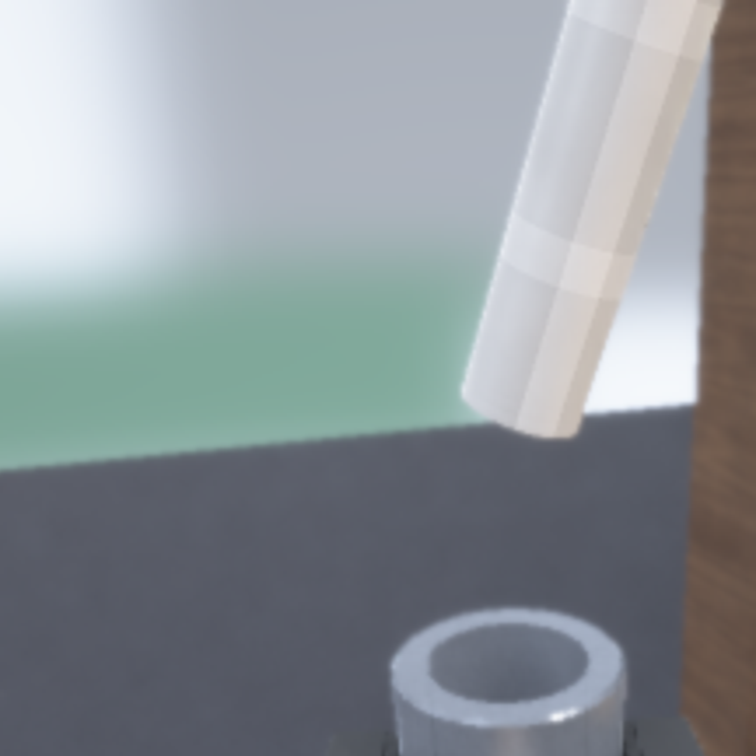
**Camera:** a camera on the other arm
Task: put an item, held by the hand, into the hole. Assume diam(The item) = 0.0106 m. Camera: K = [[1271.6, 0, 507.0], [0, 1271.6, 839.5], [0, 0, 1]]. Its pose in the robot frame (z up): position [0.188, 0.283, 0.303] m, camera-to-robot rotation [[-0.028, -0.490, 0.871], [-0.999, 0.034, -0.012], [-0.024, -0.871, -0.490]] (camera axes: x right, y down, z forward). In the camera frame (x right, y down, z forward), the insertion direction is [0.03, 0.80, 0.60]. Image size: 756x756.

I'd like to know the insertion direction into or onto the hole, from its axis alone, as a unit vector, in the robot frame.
[0.14, -0.01, -0.99]
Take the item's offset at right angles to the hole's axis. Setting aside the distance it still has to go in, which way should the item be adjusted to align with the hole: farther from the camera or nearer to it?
Nearer
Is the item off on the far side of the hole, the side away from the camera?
Yes
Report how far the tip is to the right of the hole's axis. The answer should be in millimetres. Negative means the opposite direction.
1.9
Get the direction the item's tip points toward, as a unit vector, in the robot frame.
[0.13, 0.31, -0.94]
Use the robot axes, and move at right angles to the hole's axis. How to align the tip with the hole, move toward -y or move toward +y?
+y
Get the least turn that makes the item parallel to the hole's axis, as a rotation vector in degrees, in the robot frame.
[-19, 0, -3]
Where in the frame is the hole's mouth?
(507,661)
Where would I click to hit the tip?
(519,410)
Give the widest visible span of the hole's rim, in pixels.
162 px
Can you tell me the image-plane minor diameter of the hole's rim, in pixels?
80 px
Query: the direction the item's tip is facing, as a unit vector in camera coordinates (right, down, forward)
[-0.29, 0.77, 0.57]
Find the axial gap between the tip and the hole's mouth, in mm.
23.8 mm
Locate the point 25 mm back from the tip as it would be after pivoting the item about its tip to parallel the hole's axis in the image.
(510,77)
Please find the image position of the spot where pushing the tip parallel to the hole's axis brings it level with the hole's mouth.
(526,653)
